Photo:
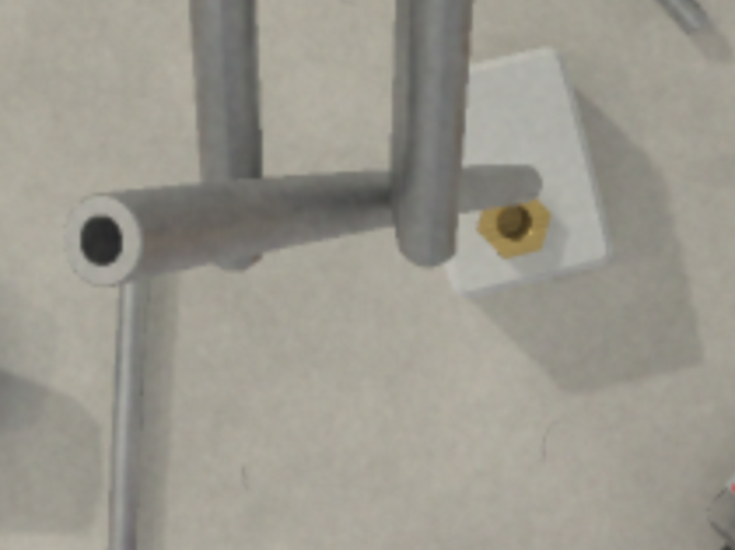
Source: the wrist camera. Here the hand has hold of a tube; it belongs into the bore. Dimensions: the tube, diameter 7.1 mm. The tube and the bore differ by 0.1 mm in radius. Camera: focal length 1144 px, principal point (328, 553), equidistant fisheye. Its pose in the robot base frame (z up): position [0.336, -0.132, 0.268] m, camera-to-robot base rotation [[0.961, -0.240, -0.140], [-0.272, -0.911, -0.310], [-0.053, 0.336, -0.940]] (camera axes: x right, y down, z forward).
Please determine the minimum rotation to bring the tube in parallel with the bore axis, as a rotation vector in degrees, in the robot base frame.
[5, 19, 0]

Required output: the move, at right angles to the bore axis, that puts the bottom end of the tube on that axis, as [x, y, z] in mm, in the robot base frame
[-0.1, -9.2, 0.0]

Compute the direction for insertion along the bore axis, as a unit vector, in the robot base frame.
[0.00, 0.00, -1.00]

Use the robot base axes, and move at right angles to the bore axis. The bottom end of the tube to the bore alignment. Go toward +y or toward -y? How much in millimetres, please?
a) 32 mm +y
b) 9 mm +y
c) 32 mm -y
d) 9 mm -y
d

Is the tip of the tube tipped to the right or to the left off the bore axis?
Right

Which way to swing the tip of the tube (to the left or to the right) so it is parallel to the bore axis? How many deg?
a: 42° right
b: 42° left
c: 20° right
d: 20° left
d

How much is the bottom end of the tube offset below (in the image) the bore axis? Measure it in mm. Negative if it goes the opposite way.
-9

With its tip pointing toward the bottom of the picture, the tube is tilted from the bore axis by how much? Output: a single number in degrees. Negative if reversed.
-1
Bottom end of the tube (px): (522, 183)
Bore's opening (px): (514, 222)
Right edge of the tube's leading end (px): (542, 184)
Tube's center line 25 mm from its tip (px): (486, 187)
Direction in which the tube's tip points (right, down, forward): [0.39, -0.33, 0.86]
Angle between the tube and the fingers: 66°
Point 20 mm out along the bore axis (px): (525, 228)
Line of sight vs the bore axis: 7°

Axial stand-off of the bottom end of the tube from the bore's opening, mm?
Hard to tell from nearly end-on: roughly 26 to 52 mm. A look from the side would help.
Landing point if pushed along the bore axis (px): (504, 179)
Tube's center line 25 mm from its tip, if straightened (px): (540, 186)
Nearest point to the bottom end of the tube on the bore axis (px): (534, 232)
